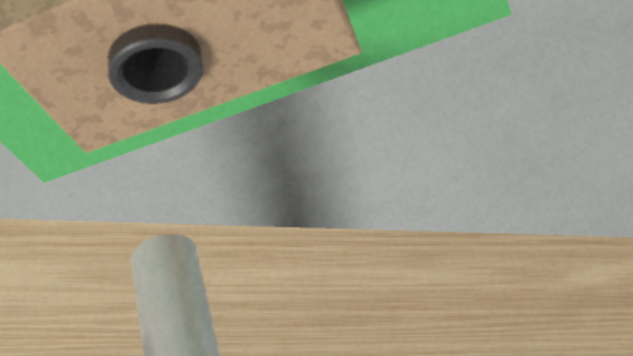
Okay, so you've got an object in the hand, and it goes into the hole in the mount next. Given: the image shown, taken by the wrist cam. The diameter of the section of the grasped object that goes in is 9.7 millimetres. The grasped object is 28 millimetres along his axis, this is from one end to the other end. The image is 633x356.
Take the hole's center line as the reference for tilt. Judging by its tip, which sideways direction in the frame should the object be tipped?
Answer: Right
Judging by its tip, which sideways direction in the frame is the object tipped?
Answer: Left
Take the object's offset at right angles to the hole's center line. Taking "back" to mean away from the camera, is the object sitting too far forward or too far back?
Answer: too far back
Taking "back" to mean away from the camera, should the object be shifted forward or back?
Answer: forward
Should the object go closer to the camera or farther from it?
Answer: Closer
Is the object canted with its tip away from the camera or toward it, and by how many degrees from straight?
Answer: Tip away from the camera, 4°
